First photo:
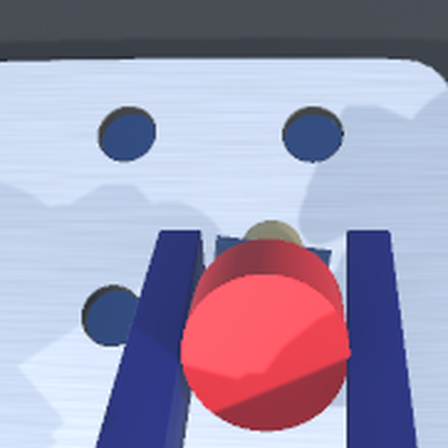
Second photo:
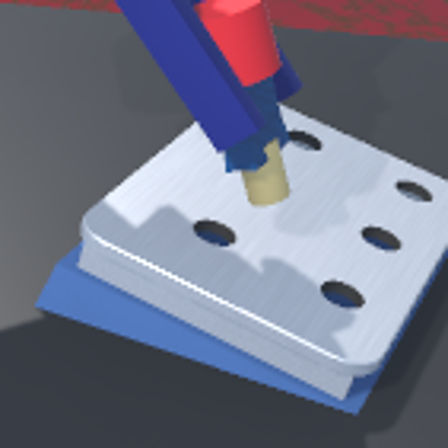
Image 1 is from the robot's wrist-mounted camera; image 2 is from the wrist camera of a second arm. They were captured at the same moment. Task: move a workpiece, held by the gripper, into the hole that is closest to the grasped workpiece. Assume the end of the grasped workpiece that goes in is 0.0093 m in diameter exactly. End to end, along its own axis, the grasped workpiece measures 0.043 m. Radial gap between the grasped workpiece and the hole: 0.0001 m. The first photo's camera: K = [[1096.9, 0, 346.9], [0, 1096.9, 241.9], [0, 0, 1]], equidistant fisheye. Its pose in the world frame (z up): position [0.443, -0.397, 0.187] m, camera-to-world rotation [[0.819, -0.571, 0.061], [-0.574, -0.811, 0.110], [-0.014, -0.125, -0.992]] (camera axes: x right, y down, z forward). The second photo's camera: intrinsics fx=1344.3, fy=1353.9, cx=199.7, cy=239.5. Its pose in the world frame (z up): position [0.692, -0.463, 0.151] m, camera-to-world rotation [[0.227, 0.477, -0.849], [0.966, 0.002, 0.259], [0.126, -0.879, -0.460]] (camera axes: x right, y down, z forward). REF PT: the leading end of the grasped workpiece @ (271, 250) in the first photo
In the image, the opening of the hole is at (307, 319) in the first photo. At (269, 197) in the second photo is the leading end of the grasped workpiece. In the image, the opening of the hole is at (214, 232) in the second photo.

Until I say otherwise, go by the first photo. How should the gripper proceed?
Swing the workpiece's back end 3 deg left and 32 deg toward the top of the picture, pivoting on its tip. Shift the workpiece 4.9 mm right and 7.9 mm toward the bottom of the picture. Then slide it straight in.
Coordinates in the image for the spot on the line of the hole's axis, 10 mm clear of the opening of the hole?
(304, 303)
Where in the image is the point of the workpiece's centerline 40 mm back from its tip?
(266, 345)
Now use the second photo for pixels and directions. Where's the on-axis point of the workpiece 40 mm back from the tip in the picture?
(223, 20)
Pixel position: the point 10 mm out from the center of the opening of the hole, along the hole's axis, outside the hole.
(228, 194)
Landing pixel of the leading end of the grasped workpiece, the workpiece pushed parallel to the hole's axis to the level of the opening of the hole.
(254, 239)
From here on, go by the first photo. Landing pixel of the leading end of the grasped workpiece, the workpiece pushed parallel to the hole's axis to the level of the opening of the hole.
(277, 270)
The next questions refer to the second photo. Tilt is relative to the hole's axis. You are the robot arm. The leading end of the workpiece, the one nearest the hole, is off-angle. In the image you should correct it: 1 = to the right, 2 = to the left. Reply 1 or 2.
2
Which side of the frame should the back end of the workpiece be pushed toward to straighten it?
Right
